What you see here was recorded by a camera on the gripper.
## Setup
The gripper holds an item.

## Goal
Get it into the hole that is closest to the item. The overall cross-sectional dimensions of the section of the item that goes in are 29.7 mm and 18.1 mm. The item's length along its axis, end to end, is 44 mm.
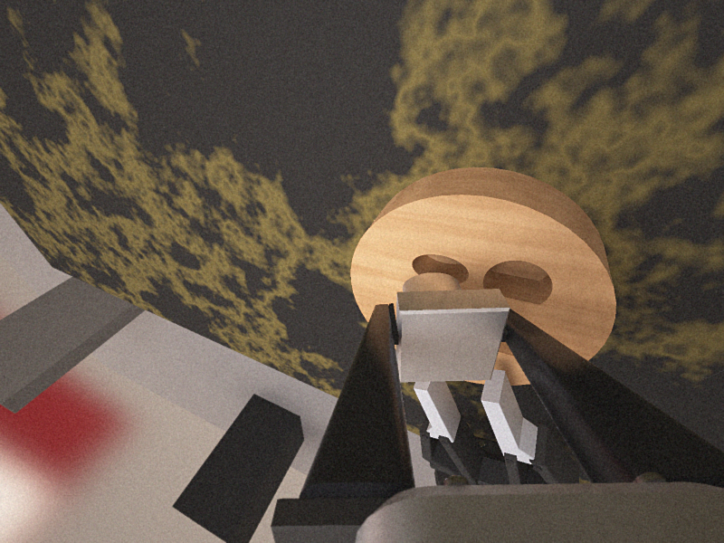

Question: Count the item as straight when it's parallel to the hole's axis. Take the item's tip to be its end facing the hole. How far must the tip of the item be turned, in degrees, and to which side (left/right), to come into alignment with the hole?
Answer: 21.6 degrees, right
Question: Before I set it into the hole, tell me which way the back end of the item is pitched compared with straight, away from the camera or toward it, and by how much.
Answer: Toward the camera by 11.7°
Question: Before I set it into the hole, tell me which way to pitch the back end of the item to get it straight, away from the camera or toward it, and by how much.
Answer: Away from the camera by 11.7°
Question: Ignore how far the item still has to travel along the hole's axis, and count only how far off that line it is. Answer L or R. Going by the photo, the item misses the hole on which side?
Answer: L
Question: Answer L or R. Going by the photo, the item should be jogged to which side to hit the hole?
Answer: R
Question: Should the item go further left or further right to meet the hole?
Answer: right
